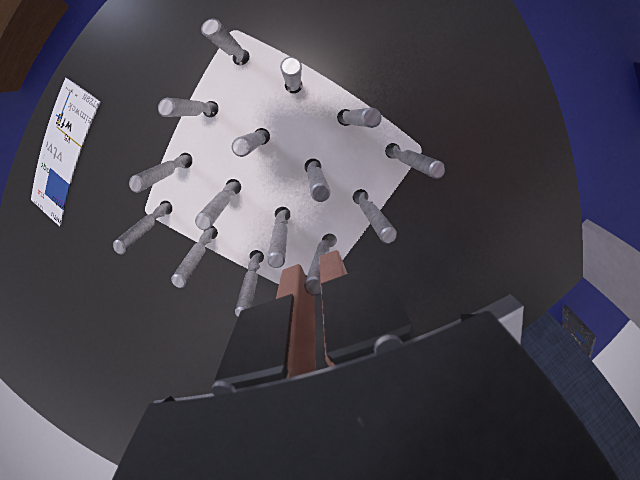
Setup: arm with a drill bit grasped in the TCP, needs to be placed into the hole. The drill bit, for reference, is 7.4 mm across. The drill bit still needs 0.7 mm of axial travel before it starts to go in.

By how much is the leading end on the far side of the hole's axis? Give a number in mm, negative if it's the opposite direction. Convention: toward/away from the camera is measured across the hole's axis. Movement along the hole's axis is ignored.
+1.5
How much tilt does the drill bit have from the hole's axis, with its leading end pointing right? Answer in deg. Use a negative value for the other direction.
+5
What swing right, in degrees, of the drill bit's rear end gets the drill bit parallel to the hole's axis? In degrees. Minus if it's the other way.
+5
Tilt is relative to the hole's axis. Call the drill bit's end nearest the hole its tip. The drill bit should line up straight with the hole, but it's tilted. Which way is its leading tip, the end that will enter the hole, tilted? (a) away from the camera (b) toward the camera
a
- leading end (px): (324, 244)
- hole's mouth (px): (329, 240)
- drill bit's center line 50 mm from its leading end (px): (318, 267)
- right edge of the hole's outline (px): (336, 238)
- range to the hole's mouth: 17.1 cm
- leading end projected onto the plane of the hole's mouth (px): (324, 244)
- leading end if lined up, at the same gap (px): (329, 241)
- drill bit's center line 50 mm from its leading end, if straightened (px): (333, 292)
